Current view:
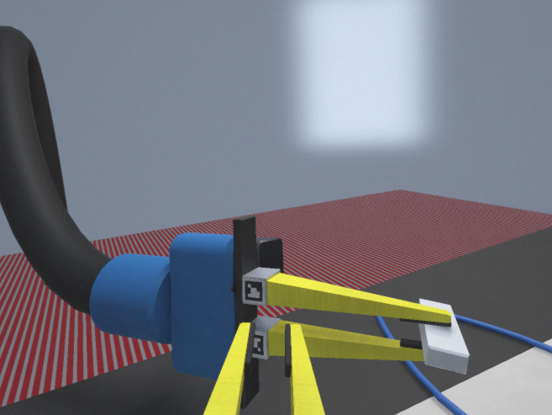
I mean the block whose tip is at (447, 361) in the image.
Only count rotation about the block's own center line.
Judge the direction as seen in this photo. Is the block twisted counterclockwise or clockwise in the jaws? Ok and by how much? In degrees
clockwise, 9°
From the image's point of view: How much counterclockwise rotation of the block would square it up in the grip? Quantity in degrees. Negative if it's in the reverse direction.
+9
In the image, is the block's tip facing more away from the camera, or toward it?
toward
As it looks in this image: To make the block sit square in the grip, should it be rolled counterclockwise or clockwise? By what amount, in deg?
counterclockwise, 9°
